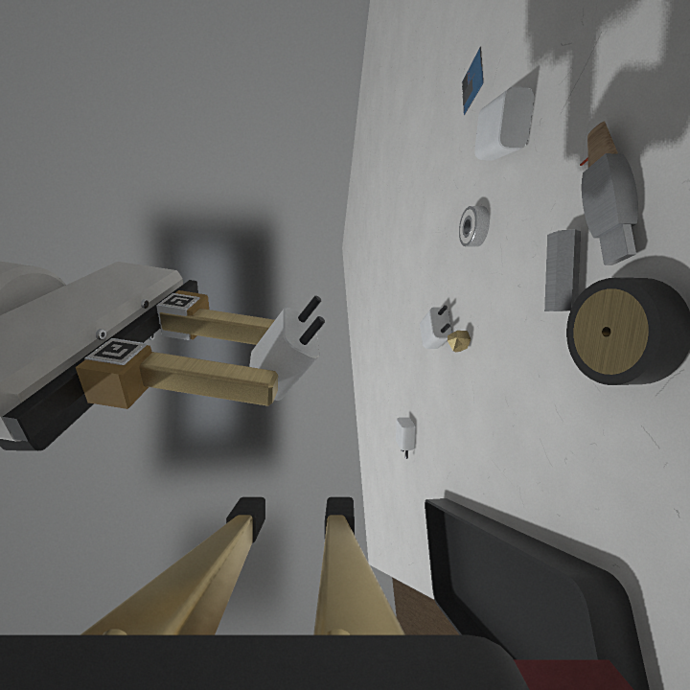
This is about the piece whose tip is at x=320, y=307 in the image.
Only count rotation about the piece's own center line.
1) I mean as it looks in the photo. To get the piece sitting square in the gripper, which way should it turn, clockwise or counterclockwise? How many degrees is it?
14 degrees clockwise

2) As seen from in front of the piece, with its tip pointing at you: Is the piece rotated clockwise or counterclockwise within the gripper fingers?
counterclockwise
